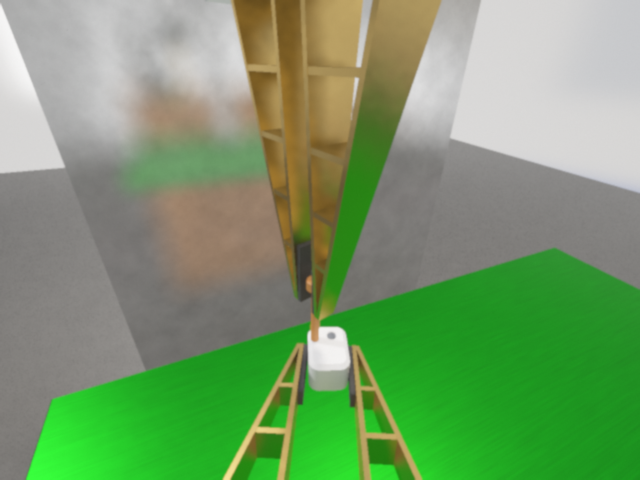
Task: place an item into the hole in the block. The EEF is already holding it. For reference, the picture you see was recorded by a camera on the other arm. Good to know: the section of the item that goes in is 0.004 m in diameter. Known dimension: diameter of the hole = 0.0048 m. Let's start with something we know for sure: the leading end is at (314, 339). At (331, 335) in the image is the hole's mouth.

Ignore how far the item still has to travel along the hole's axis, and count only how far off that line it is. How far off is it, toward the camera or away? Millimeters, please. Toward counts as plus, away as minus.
+3 mm
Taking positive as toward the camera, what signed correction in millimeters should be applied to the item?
-3 mm
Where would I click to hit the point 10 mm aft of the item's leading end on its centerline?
(315, 322)
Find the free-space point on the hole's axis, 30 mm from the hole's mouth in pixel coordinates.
(334, 286)
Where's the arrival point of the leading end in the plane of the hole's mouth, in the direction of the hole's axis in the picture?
(314, 339)
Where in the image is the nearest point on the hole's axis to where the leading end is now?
(331, 334)
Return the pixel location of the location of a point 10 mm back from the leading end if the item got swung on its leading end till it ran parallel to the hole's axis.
(315, 323)
